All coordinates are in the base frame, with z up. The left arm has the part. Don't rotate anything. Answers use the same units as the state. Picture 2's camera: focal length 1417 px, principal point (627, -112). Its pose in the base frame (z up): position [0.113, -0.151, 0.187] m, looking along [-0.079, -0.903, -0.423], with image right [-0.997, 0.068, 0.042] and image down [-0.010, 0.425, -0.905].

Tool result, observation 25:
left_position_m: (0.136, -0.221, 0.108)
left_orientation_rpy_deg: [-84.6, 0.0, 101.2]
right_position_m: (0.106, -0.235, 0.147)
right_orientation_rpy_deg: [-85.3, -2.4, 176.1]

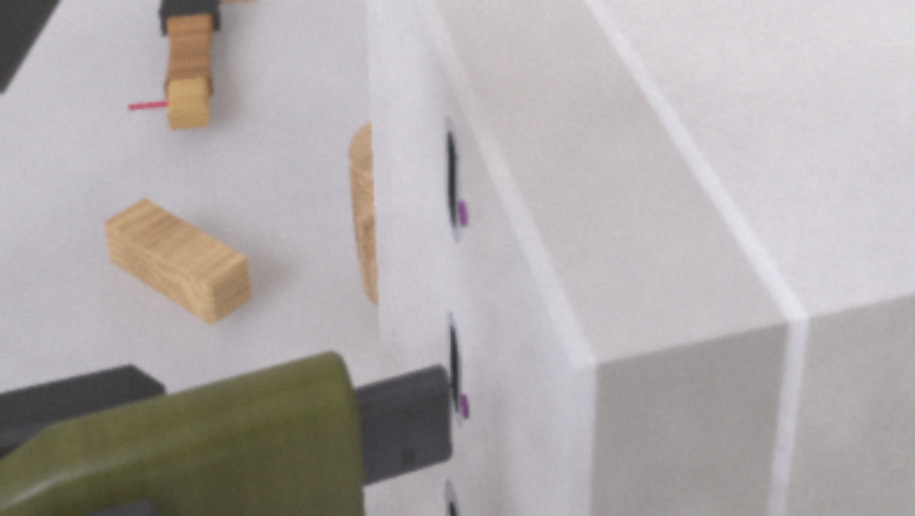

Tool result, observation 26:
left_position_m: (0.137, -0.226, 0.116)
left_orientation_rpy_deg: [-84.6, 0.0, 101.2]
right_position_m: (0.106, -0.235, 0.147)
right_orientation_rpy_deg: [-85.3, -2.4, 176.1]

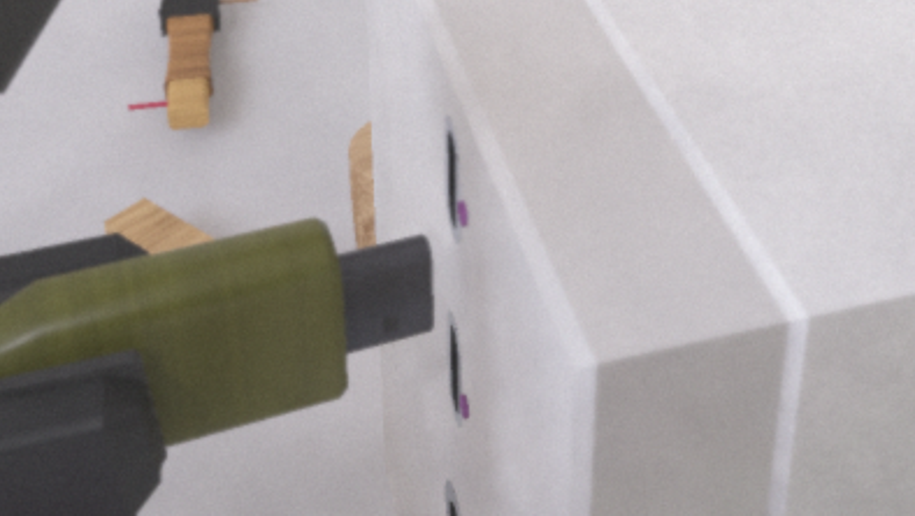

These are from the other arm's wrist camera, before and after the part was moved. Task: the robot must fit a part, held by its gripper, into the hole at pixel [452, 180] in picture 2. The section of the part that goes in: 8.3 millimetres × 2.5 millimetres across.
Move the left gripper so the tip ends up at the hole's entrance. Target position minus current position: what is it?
(-0.001, -0.010, 0.001)
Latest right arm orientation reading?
[-85.3, -2.4, 176.1]
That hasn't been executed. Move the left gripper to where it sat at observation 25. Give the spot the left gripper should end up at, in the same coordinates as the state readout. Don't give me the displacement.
(0.136, -0.221, 0.108)
